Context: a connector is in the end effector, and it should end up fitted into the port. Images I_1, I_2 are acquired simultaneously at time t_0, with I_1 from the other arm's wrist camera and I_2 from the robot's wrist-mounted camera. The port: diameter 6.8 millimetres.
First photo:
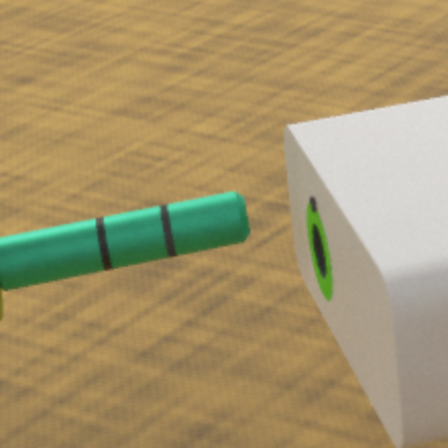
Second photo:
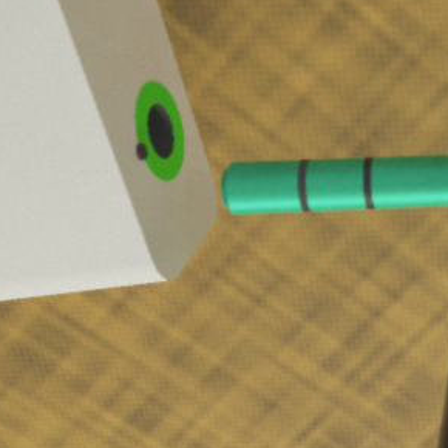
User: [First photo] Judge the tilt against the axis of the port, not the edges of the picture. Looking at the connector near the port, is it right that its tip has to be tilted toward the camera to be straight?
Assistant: No
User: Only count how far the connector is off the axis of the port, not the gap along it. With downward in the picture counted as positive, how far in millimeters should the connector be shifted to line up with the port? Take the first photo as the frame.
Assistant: +6 mm
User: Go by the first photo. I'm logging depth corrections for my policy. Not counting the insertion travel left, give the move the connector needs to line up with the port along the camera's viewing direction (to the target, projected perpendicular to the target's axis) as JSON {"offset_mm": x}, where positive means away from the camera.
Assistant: {"offset_mm": -5}
